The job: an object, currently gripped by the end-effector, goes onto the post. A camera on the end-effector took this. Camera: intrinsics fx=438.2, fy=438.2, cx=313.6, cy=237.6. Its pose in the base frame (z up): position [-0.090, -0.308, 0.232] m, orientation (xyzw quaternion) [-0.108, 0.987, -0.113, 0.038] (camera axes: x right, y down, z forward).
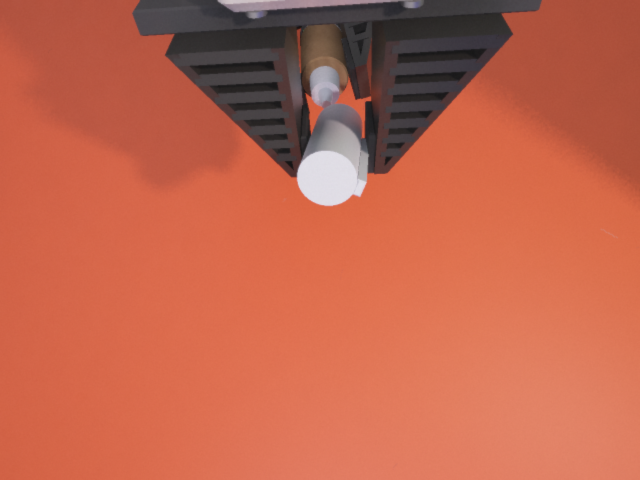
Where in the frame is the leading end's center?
[339, 126]
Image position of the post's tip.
[326, 104]
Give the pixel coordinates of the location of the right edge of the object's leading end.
[362, 125]
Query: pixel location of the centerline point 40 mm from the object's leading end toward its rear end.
[327, 178]
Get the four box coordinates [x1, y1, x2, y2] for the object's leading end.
[316, 103, 362, 148]
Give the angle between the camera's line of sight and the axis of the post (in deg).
33.2°
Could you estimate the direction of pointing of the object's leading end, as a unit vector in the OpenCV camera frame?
[0.13, -0.55, 0.82]
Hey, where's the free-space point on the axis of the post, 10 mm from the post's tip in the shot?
[327, 121]
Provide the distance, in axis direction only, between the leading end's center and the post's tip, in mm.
13 mm
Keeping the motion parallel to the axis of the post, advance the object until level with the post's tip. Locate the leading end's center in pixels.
[337, 104]
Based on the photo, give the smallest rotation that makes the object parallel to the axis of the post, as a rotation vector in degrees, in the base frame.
[-15, -8, 7]
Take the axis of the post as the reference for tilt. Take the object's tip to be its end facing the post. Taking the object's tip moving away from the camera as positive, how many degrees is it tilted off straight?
16.8°
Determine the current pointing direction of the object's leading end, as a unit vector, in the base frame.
[0.07, -0.73, -0.68]
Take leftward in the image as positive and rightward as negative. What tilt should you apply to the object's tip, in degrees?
6.9°
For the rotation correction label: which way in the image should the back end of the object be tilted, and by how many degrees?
Right, 6.9°
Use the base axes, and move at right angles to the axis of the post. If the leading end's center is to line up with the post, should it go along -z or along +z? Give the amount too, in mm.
0 mm
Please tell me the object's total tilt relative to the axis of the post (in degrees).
18.1°
